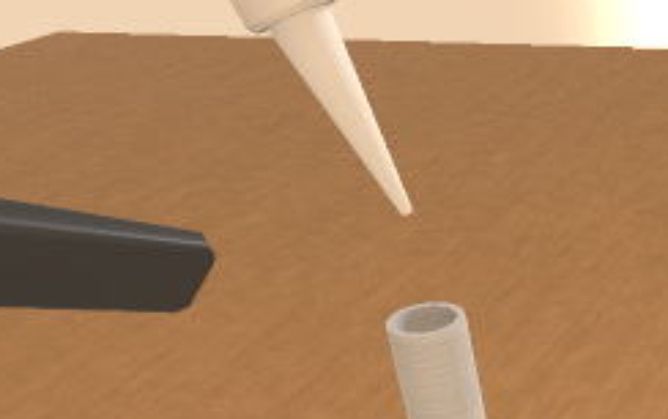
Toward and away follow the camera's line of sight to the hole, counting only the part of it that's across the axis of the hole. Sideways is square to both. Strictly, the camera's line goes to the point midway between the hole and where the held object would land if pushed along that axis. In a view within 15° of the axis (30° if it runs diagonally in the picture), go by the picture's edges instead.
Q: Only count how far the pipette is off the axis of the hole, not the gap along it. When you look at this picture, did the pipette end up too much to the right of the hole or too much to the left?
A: right
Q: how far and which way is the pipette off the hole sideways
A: 0.8 mm right
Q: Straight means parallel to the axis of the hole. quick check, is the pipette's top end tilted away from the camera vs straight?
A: yes
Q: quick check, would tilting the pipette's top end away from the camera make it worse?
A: yes
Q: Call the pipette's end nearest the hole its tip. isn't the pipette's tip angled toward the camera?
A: yes
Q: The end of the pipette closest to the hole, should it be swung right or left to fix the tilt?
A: It should be swung left.
